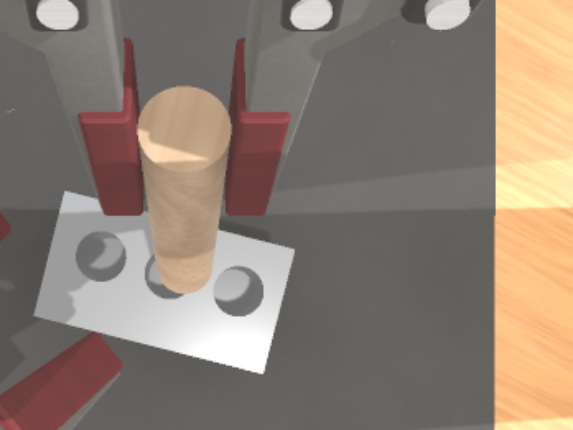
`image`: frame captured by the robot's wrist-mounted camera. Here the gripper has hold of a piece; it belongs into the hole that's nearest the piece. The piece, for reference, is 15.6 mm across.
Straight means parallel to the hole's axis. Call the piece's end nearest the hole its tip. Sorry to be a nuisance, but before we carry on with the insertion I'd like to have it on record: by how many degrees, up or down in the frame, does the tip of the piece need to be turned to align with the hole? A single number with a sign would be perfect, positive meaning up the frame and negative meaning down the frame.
+14.2°
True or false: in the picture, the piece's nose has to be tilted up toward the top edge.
True
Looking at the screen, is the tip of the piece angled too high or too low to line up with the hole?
Too low
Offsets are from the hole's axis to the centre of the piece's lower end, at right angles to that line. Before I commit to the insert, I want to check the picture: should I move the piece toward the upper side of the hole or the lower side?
Move it toward the lower side in the picture.
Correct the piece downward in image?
Yes
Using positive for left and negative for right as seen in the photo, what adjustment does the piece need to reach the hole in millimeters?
+4.7 mm
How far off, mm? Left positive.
-4.7 mm
